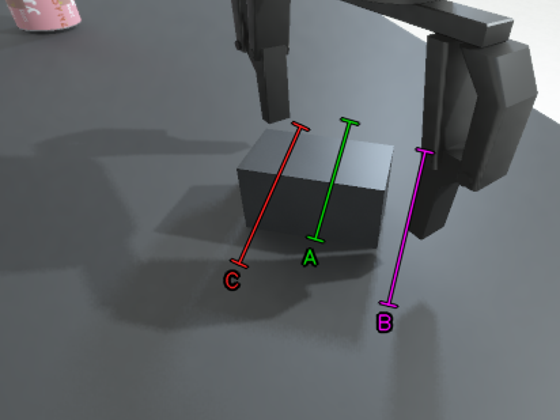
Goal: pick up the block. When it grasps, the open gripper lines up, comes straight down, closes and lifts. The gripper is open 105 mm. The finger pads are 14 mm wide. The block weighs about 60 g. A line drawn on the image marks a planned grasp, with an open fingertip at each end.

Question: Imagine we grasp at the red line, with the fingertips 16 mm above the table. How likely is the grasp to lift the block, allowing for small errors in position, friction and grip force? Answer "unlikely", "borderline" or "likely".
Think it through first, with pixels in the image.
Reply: Open fingertips: [239, 263] and [300, 126]
Way in: clear.
The fingers overlap it by 16 mm from their tips.
Width at the pads: 35 mm
Once gripped, the pads press on it about 5° from head-on.
Weight: about 60 g
Center of mass: [319, 186], 21 mm horizontally from the middle of where it's gripped
The pads can hold that.
Answer: likely
